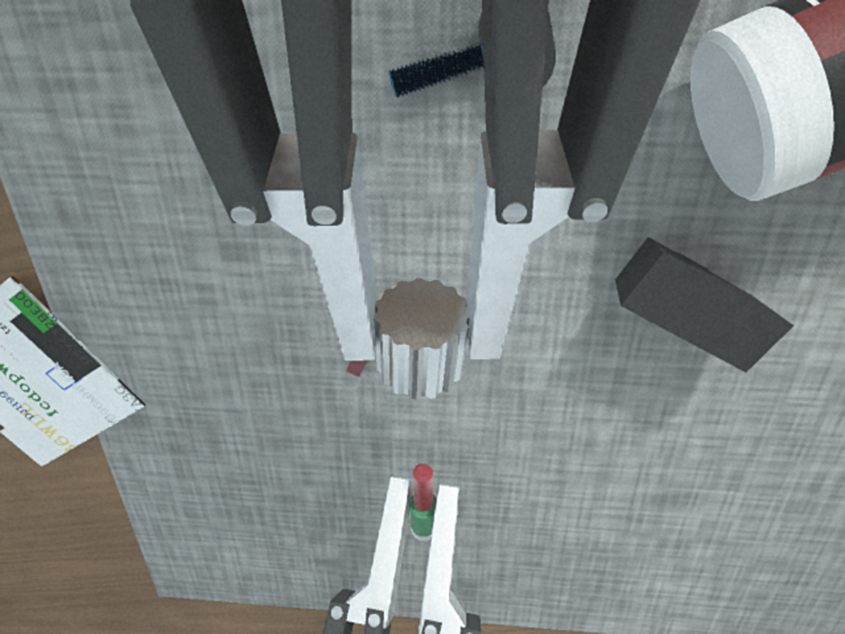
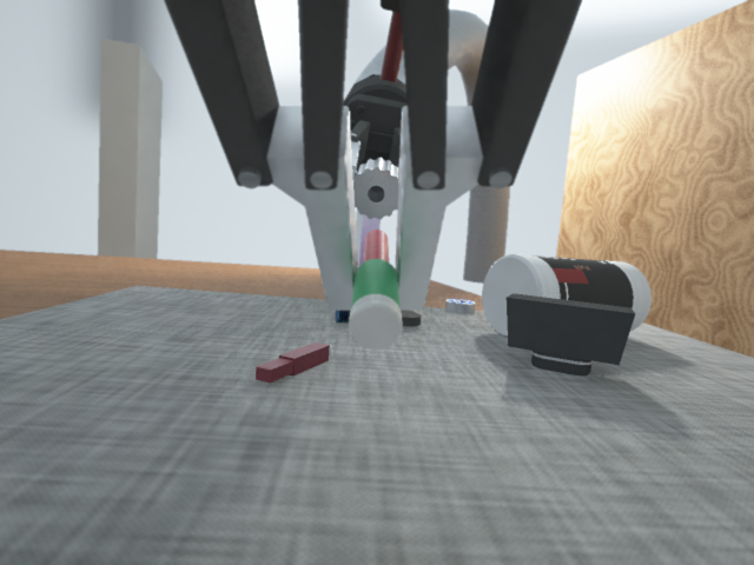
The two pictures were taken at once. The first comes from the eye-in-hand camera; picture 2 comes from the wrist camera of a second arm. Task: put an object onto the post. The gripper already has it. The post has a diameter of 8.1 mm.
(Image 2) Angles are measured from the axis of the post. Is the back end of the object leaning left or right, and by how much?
Right, 2°
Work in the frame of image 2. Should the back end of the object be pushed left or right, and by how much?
Left, 2°
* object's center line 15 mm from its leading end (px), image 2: [377, 186]
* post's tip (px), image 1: [422, 471]
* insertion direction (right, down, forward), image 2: [0.00, 0.45, -0.90]
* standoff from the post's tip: 67.2 mm
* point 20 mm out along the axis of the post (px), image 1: [422, 446]
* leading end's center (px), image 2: [376, 194]
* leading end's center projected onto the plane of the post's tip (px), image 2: [375, 245]
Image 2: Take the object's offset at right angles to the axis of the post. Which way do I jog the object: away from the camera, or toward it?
toward
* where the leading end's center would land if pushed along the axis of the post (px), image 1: [422, 465]
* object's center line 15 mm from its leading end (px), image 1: [421, 330]
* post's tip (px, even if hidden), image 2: [376, 238]
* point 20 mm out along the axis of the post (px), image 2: [377, 220]
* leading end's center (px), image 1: [420, 362]
